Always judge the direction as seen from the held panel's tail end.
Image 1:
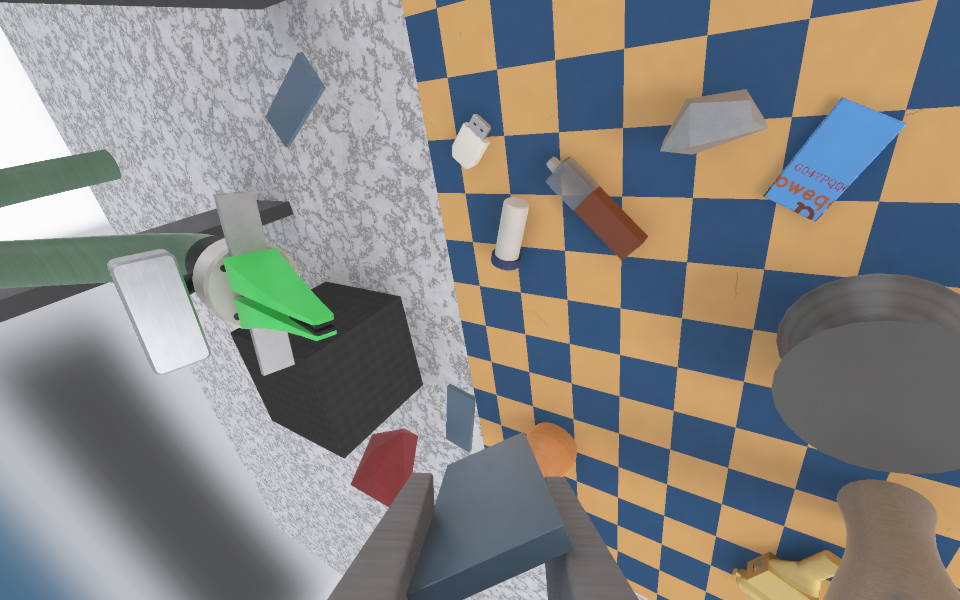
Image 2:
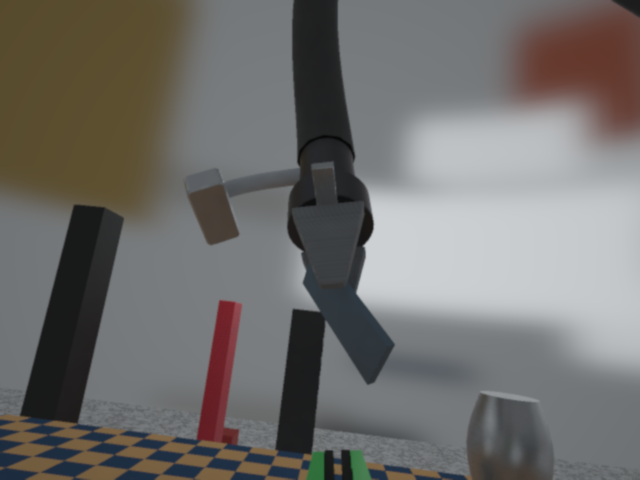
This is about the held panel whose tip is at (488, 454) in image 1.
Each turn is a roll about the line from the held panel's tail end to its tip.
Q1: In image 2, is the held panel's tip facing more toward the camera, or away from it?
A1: Toward
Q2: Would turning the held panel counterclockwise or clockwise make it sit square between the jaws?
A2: Clockwise
